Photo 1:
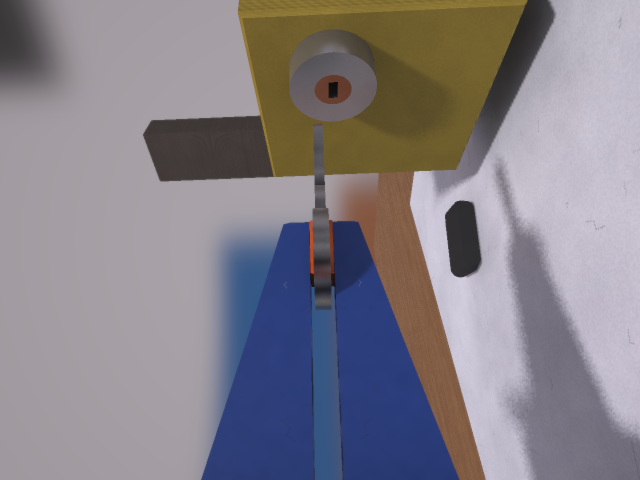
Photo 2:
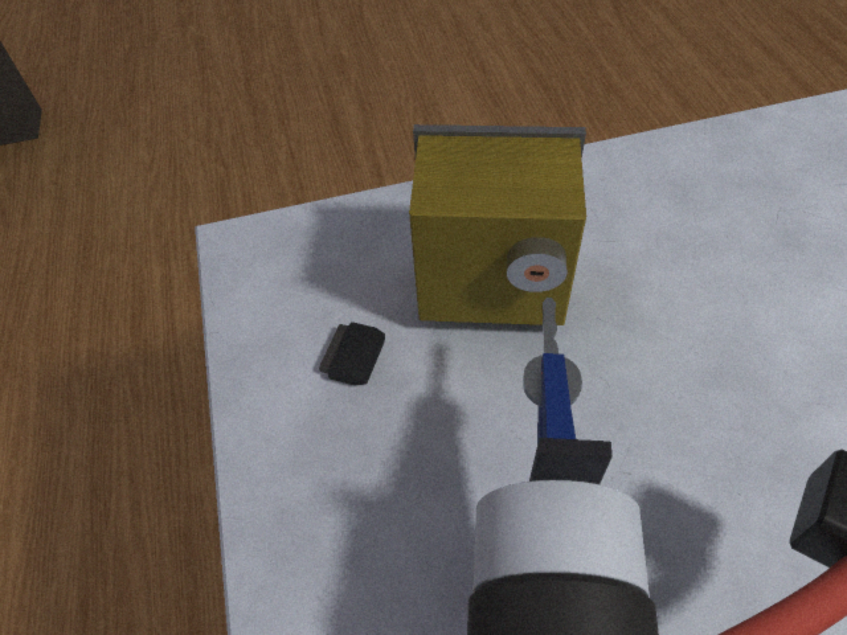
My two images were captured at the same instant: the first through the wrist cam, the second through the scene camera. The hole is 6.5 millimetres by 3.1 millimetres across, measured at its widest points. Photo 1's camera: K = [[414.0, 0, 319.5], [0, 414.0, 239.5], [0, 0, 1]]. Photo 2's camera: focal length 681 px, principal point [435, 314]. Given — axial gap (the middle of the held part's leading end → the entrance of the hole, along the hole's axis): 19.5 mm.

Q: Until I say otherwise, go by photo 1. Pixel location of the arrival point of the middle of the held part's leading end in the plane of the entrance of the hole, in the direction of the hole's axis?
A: [316, 79]

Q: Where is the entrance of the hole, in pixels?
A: [333, 90]

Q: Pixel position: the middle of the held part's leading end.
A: [317, 125]

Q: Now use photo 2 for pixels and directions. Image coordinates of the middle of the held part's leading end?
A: [548, 299]

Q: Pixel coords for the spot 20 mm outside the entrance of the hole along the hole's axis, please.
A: [537, 306]

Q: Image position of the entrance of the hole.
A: [536, 273]

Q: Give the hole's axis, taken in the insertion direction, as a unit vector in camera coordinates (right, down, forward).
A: [0.07, -0.81, 0.59]

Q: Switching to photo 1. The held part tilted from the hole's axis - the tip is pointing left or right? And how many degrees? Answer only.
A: 0 degrees

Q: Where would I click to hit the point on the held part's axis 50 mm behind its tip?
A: [322, 283]

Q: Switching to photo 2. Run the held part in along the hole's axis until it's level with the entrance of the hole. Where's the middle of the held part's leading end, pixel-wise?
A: [547, 266]

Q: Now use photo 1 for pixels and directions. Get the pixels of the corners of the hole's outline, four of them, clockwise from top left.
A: [328, 82], [337, 81], [337, 97], [328, 97]

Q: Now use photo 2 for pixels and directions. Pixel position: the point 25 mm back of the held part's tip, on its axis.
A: [550, 344]

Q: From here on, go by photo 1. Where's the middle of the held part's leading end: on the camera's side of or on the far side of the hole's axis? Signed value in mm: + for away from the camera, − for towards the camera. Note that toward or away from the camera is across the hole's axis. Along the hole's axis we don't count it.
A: -4.8

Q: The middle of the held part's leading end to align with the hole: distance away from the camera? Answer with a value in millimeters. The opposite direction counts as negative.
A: 4.8
